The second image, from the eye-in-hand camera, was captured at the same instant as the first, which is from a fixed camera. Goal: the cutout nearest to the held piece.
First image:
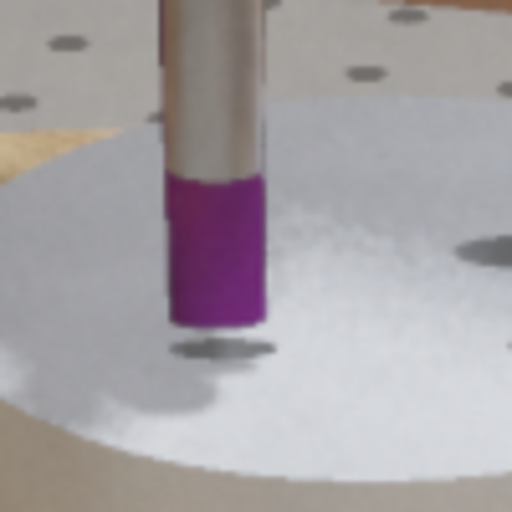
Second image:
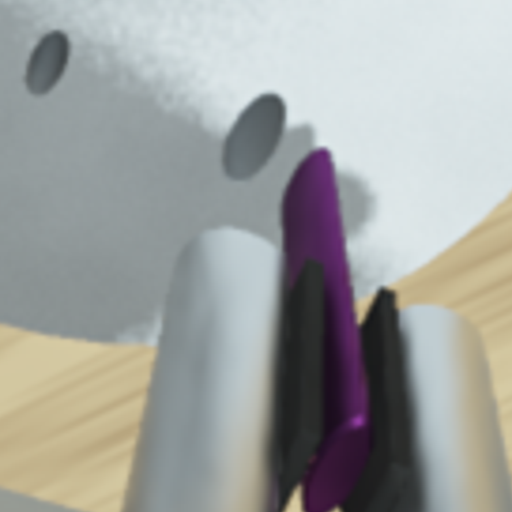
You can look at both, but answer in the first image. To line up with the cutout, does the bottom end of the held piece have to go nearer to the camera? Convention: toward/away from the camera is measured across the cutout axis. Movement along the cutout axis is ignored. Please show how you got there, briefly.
The first image: tip at (218, 323), cutout at (222, 347)
The second image: tip at (306, 184), cutout at (254, 138)
Let g be the gap along the axis, d the offset away from the first image's camera, and s the offset to the right in the first image
s ≈ -0.5 mm
In the first image it looks 3.3 mm out along the axis: 0.9 g + 0.43 d = 3.3
In the second image it looks 7.1 mm across the axis (right is positive): -0.93 d + 0.37 s = 7.1
Solving: g = 7.4 mm, d = -7.8 mm
=> No
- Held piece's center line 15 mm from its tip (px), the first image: (215, 222)
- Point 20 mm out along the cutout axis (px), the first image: (218, 215)
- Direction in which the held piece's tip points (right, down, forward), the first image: [0.00, 0.86, 0.51]
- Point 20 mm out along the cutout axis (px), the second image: (256, 218)
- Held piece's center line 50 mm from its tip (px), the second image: (335, 453)
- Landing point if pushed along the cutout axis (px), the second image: (303, 156)
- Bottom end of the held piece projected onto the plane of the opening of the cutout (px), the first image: (219, 372)

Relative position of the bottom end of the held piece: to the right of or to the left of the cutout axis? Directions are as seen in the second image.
Right
